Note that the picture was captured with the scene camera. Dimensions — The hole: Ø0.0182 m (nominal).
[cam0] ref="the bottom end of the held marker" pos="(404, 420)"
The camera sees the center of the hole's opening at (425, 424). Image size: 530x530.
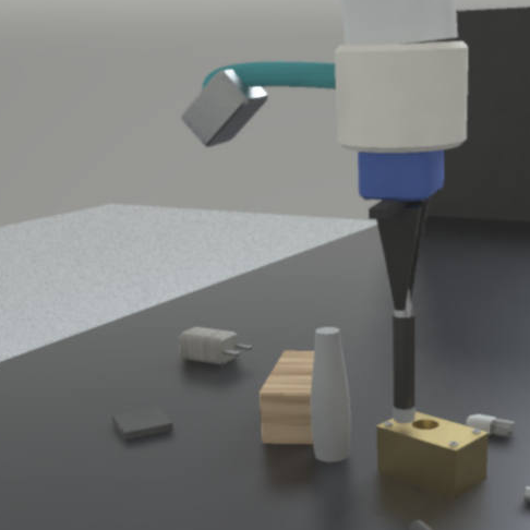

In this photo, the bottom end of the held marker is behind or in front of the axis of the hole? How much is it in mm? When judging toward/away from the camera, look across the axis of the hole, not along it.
in front, 3.1 mm
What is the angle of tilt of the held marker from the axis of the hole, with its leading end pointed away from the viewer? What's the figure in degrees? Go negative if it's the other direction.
+2
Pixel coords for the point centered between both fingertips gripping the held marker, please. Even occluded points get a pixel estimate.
(402, 307)
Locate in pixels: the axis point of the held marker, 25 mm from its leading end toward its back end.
(403, 384)
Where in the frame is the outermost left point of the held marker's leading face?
(394, 420)
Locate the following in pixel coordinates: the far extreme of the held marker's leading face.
(404, 416)
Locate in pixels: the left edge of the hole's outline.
(411, 424)
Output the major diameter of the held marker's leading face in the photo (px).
19 px
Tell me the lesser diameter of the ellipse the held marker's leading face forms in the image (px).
8 px
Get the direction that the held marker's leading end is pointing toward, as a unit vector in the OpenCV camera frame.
[0.03, 0.92, 0.40]
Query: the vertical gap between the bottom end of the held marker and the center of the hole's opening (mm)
4.3 mm
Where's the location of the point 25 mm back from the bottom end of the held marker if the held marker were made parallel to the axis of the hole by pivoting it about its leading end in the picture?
(404, 384)
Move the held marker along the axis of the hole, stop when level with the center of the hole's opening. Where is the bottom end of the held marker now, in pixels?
(404, 426)
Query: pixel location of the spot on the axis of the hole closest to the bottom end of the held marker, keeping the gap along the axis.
(425, 418)
